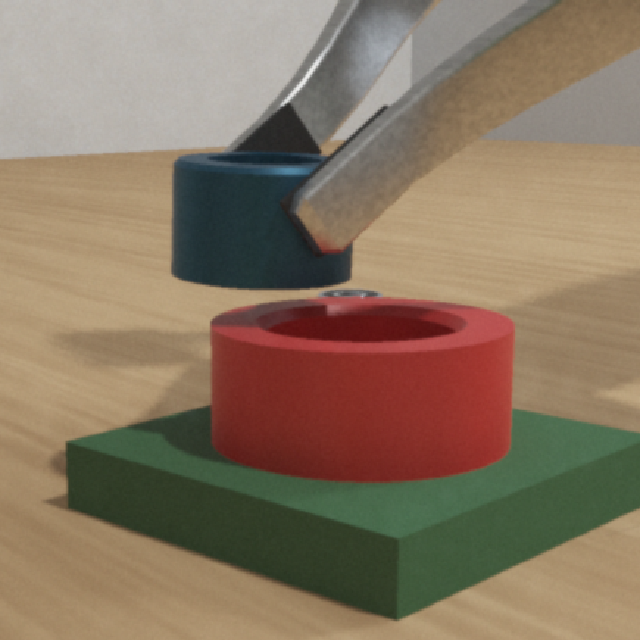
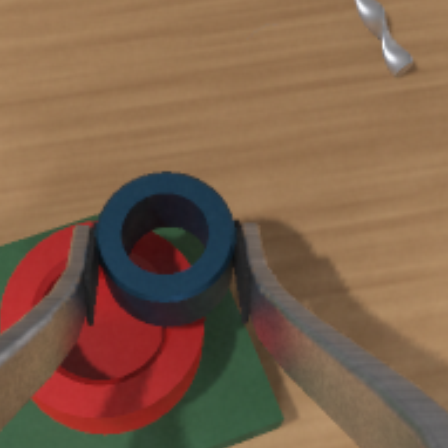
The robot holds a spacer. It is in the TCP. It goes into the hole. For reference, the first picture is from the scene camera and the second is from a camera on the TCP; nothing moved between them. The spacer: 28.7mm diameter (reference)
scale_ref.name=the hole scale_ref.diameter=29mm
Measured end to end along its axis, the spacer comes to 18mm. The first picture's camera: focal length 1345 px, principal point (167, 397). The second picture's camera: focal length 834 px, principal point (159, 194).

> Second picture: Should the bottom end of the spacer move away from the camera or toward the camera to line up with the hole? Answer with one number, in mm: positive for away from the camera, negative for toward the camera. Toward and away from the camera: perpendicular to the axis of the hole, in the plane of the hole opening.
-7.5

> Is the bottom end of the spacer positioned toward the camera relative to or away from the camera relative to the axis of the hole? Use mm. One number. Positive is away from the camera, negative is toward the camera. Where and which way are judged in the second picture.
7.5

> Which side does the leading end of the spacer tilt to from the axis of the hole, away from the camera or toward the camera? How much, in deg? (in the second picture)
Away, 1°
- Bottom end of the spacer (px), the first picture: (260, 274)
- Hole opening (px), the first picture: (360, 321)
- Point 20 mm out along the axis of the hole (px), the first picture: (362, 190)
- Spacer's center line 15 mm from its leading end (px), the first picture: (263, 179)
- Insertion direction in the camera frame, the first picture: [0.02, 0.97, 0.24]
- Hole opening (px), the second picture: (102, 313)
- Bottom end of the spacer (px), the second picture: (168, 264)
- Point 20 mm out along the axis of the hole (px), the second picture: (94, 282)
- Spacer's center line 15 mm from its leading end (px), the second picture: (165, 238)
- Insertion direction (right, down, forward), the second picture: [0.01, 0.44, 0.90]
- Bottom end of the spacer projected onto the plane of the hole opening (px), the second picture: (168, 274)
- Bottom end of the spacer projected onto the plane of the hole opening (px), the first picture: (260, 312)

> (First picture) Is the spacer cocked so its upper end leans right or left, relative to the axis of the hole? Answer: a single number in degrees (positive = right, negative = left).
2

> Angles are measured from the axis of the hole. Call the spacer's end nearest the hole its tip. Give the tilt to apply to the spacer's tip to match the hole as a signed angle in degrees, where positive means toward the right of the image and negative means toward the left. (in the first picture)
+2°
